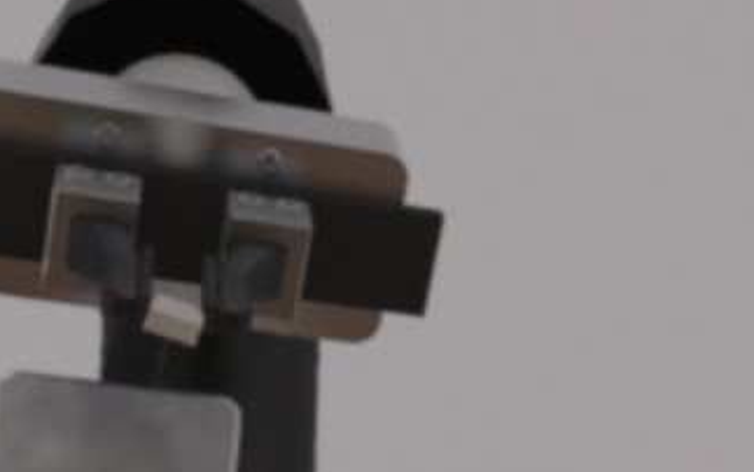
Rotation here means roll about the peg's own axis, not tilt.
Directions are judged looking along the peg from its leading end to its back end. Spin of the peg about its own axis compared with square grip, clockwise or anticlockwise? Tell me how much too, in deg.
Clockwise, 11°
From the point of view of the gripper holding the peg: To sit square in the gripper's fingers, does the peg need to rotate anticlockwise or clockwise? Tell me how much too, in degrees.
Clockwise, 11°
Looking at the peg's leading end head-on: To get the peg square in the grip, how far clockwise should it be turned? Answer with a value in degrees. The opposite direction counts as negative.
-11
